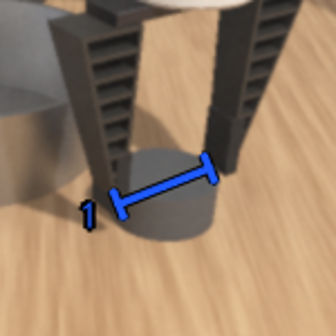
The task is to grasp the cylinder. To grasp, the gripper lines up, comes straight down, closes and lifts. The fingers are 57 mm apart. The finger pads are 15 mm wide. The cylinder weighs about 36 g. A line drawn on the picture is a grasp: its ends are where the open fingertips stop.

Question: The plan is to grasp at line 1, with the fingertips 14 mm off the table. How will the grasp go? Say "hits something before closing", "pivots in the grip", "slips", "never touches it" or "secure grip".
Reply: secure grip
